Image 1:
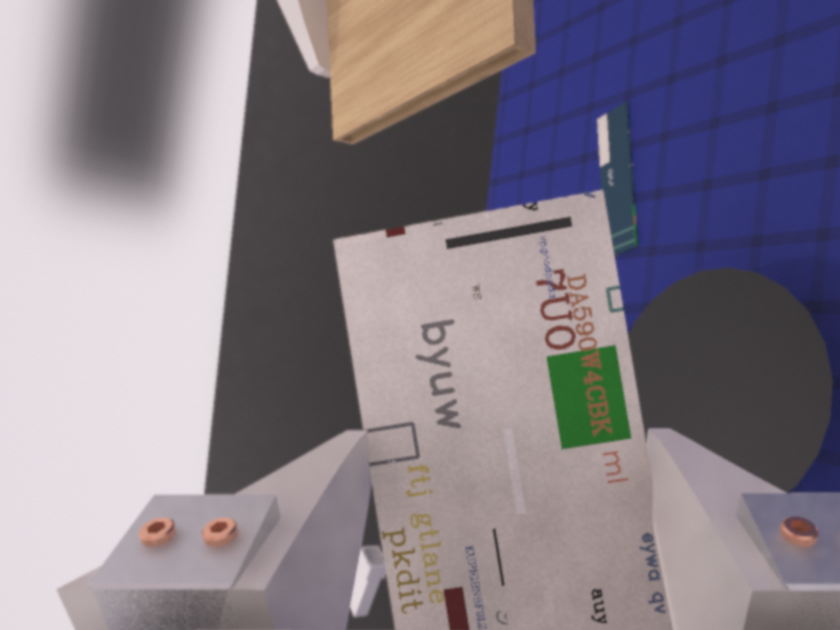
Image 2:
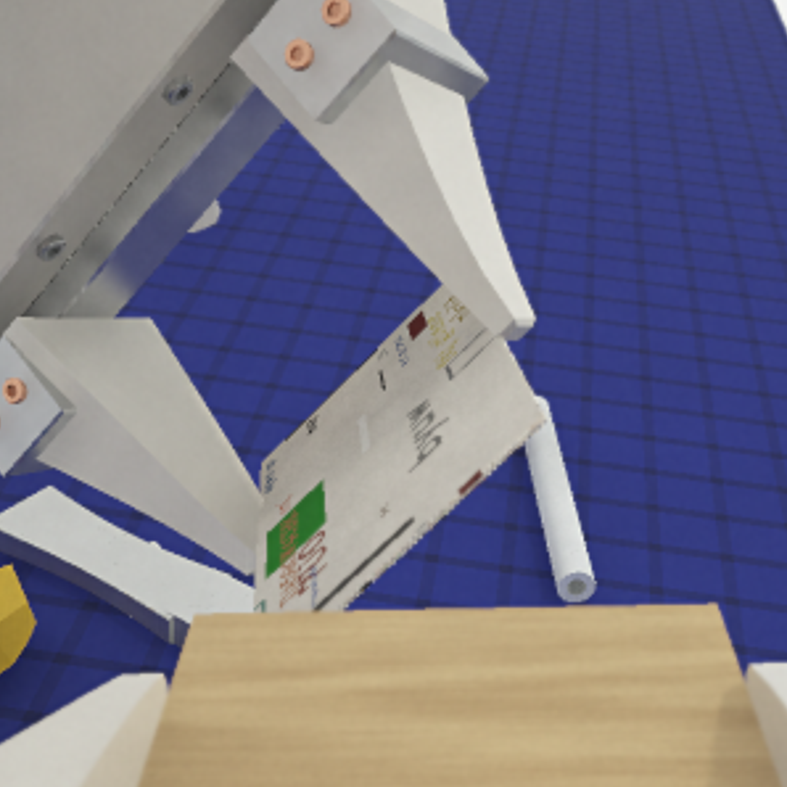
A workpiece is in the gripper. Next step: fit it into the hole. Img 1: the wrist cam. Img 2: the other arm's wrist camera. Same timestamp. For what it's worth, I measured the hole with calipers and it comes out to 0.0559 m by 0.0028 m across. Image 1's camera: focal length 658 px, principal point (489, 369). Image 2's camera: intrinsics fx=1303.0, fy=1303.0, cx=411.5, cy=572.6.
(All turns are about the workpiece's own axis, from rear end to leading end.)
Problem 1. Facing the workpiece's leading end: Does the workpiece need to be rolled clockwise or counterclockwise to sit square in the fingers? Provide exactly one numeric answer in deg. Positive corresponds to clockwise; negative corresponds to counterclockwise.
-3
